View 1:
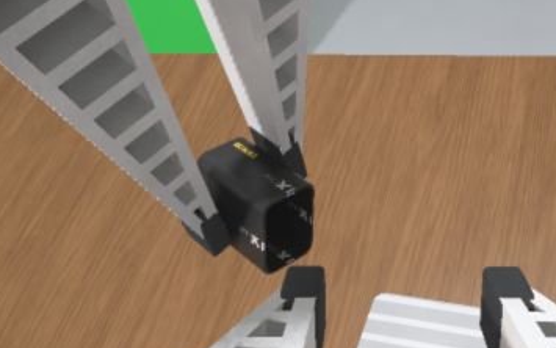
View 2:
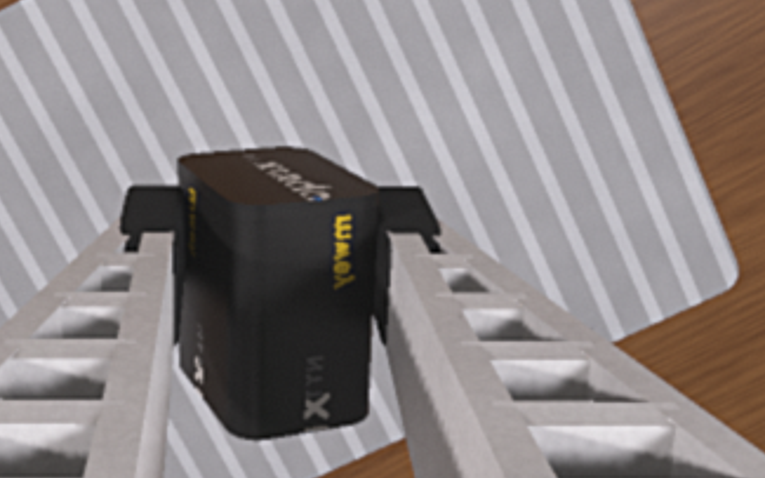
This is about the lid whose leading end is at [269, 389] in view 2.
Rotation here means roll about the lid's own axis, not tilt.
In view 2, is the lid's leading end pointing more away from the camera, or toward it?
away

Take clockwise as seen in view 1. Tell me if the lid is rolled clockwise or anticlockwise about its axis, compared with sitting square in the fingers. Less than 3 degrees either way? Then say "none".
clockwise
